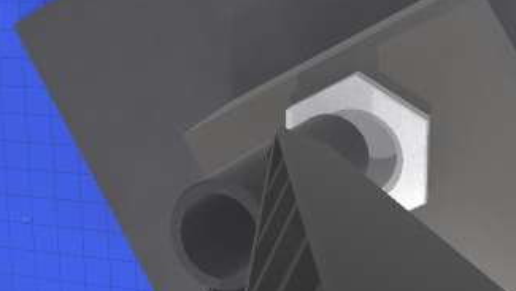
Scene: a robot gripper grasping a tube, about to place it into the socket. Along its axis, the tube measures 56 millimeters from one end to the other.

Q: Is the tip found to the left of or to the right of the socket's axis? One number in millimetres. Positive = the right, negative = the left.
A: -5
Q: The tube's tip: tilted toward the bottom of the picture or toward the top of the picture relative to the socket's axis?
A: down
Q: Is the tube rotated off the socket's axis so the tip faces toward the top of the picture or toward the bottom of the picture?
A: down
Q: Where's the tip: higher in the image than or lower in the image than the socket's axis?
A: higher
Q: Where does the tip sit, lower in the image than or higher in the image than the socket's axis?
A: higher
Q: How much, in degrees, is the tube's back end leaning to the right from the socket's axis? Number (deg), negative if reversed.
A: -4
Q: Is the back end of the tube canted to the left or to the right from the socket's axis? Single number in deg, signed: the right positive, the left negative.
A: -4
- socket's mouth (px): (354, 156)
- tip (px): (329, 154)
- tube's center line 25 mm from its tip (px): (288, 184)
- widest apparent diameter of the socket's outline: 85 px
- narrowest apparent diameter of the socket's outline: 78 px
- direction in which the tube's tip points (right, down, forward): [0.38, -0.05, 0.92]
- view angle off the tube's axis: 22°
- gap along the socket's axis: 2 mm
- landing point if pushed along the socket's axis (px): (331, 151)
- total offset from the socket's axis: 5 mm
